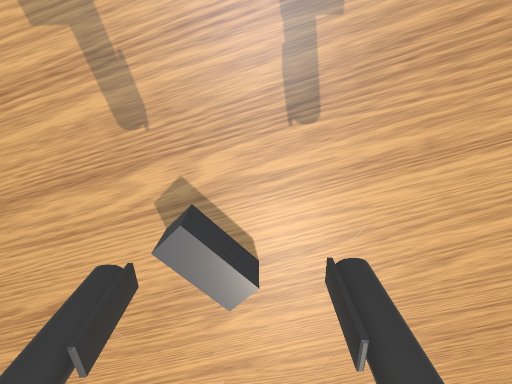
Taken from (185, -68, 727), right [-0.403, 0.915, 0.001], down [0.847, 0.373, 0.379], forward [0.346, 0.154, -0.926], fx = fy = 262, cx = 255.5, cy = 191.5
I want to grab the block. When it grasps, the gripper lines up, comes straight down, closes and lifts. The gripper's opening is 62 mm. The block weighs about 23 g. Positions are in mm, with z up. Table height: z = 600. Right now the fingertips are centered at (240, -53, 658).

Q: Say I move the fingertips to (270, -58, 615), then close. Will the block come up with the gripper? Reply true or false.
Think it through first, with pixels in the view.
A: Open fingertips: (147, 259) and (267, 256)
Their height above the table: 15 mm
Way in: clear.
The fingers overlap it by 8 mm from their tips.
Width at the pads: 25 mm
Once gripped, the pads press on it about 5° from head-on.
Weight: about 23 g
Center of mass: (210, 257), 3 mm horizontally from the middle of where it's gripped
The pads can hold that.
Answer: true

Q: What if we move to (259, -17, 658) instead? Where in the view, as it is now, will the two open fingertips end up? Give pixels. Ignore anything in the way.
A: (219, 343) and (385, 339)

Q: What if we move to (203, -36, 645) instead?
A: (230, 183) and (416, 178)

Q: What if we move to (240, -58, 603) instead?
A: (171, 200) and (290, 197)

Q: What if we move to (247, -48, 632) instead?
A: (168, 248) and (311, 244)

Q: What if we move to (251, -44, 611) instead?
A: (186, 234) and (307, 231)

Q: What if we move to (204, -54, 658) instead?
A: (164, 177) and (386, 170)

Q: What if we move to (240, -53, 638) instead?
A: (157, 240) and (312, 236)
